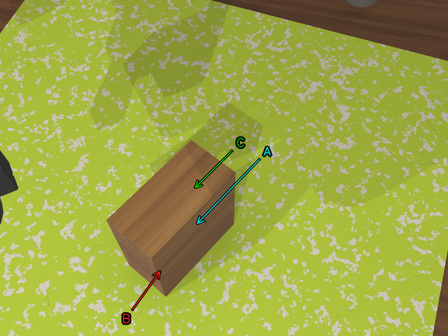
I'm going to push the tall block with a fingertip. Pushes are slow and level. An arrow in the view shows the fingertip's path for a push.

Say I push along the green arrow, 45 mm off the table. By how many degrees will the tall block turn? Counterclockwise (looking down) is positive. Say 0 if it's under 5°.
0
